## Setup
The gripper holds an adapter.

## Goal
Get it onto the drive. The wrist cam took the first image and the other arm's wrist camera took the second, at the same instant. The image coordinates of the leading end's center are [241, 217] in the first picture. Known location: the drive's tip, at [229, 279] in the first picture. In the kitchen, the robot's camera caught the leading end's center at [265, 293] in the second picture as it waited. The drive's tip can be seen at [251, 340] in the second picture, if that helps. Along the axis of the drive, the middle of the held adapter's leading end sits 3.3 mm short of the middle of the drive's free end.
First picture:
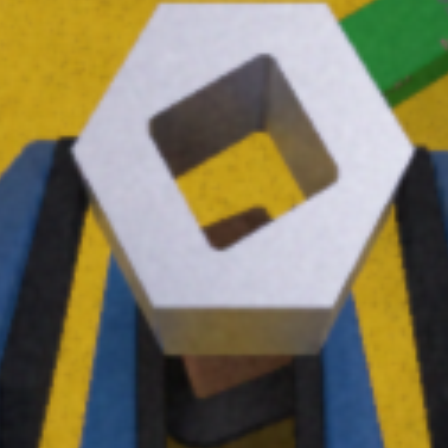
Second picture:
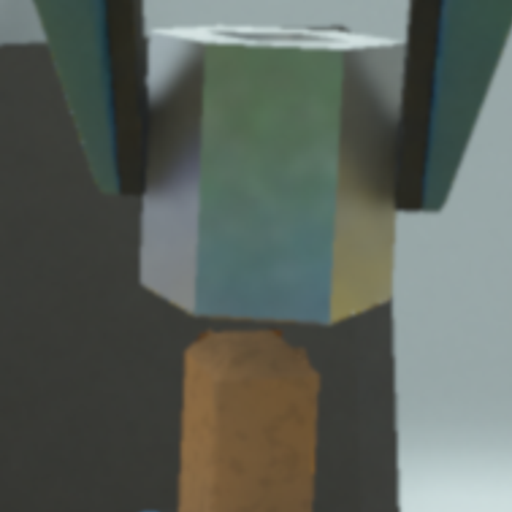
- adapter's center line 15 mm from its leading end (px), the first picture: [242, 175]
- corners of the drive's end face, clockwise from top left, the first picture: [165, 248], [258, 212], [294, 310], [199, 348]
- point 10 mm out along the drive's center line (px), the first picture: [229, 256]
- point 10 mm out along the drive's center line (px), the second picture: [257, 228]
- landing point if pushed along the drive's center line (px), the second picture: [263, 328]
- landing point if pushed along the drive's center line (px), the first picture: [241, 225]

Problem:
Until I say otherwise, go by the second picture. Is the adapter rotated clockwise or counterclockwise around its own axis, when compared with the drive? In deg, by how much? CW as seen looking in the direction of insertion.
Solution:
9.3 deg counterclockwise

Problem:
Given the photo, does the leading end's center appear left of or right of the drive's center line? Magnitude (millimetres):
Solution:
1 mm right

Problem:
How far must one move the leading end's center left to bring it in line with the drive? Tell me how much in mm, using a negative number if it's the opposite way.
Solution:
1

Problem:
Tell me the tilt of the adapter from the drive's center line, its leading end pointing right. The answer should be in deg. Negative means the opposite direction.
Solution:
0.0

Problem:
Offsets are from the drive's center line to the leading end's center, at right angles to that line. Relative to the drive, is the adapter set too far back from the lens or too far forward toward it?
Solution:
Too far back from the lens, 4 mm.

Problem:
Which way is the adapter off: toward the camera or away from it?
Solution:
Away from the camera, 4 mm.
